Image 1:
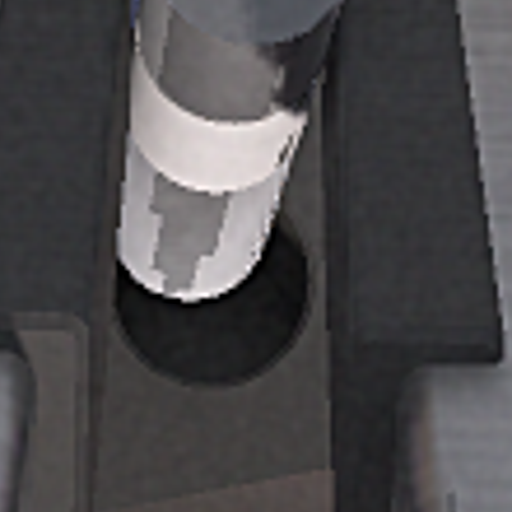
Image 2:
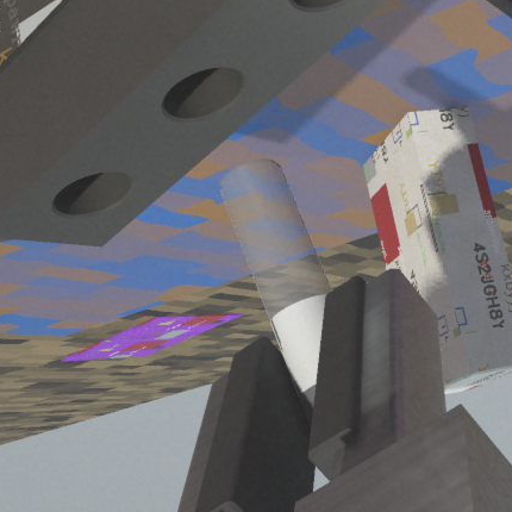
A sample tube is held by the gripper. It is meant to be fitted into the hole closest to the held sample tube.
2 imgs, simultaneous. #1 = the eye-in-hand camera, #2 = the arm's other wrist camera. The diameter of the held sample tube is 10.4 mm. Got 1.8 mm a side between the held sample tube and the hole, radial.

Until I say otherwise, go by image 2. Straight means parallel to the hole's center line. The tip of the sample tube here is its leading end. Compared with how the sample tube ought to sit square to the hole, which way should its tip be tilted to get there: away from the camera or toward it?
Away from the camera

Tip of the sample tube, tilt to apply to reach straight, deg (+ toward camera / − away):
-3°

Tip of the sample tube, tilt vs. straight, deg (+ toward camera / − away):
3°

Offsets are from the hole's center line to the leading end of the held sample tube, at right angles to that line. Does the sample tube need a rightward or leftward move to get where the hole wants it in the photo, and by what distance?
Leftward, 1.6 mm

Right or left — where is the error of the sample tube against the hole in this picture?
Right

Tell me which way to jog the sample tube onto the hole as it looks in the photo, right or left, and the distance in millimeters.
Left, 1.6 millimeters

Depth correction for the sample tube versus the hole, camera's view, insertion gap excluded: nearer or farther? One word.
farther
